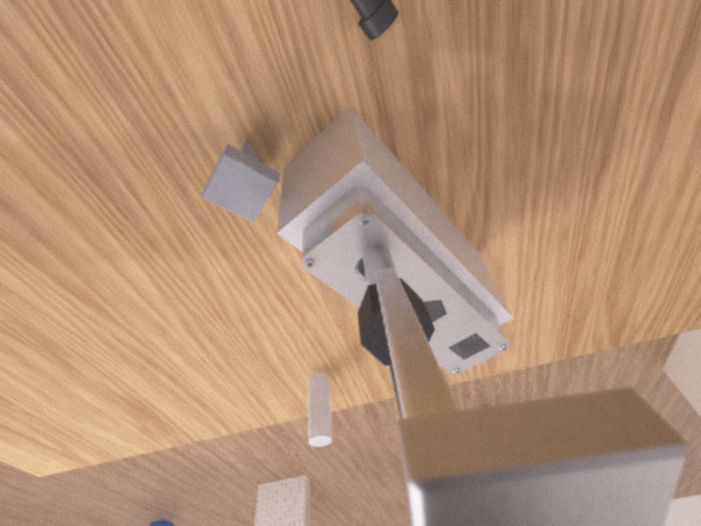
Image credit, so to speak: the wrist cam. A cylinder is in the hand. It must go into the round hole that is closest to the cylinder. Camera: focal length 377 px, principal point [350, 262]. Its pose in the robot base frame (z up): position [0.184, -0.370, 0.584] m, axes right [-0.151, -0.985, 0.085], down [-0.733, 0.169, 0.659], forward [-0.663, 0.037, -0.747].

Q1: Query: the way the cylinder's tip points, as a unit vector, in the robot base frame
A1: [-0.30, 0.00, -0.95]

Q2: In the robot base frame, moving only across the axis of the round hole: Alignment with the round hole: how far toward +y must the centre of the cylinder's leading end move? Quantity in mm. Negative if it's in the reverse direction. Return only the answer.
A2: 2

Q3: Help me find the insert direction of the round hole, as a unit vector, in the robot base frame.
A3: [0.00, 0.00, -1.00]

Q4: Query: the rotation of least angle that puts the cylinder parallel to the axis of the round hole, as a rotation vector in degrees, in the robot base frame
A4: [0, -17, 0]

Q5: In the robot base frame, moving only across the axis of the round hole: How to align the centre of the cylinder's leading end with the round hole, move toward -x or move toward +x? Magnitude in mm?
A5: 9 mm -x

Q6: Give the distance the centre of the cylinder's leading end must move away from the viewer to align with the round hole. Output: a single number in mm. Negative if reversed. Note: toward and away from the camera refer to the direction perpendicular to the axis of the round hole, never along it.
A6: 9

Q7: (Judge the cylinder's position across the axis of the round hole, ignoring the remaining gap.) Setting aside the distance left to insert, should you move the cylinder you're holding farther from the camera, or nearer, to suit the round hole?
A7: Farther

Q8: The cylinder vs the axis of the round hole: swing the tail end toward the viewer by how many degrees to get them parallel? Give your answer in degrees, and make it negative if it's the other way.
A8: -17

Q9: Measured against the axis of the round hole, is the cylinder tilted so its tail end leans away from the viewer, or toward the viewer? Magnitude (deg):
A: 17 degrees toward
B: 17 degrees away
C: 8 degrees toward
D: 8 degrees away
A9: A

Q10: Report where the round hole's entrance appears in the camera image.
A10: [374, 268]

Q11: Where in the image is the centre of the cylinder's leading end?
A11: [377, 258]

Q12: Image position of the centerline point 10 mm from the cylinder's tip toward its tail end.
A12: [379, 266]

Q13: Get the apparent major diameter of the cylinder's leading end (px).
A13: 29

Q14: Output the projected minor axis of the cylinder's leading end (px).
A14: 26

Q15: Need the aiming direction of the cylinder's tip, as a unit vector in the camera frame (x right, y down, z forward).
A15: [-0.04, -0.41, 0.91]

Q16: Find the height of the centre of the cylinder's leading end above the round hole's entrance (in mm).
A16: 3

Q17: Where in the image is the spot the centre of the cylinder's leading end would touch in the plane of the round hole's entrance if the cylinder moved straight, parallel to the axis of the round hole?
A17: [376, 255]
